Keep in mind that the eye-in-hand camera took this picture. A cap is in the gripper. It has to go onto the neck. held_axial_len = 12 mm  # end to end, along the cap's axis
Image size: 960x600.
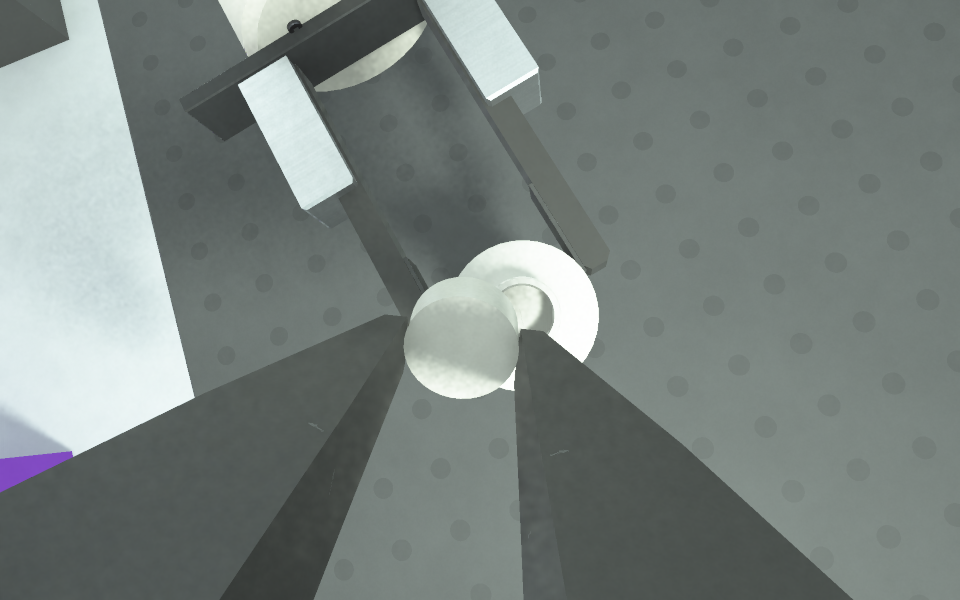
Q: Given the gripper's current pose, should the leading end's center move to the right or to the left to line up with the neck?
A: right

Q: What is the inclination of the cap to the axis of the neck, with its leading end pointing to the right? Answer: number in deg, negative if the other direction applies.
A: -1.4

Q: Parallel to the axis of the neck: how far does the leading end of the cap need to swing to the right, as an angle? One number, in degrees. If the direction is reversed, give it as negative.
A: 1.4

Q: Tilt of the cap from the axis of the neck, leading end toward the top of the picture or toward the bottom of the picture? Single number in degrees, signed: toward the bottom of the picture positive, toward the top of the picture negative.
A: -25.0

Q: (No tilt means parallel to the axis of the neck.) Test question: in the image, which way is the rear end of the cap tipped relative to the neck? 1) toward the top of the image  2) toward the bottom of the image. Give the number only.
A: 2

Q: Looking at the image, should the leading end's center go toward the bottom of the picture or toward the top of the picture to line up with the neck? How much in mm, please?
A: 2.6 mm up

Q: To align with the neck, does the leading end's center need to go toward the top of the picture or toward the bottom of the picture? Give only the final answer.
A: up

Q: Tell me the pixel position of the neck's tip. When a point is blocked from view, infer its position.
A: (522, 315)

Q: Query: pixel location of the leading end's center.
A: (464, 326)

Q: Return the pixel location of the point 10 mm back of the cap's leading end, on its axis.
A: (461, 346)

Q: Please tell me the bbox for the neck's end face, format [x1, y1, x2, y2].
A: [485, 278, 559, 352]

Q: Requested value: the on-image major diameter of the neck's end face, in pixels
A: 75

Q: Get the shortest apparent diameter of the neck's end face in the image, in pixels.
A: 74

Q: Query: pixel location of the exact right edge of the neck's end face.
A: (560, 315)

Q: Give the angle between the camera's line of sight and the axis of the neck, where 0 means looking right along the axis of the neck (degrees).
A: 0.2

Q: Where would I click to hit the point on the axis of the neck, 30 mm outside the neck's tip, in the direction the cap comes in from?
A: (522, 314)

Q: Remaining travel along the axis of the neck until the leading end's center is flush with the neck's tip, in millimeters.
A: Unclear when looking along the axis: about 11 to 28 mm. A side view would help.

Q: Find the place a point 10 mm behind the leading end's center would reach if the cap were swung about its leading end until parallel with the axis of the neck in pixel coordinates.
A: (460, 326)

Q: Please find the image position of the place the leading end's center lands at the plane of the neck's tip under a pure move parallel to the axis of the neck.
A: (471, 325)
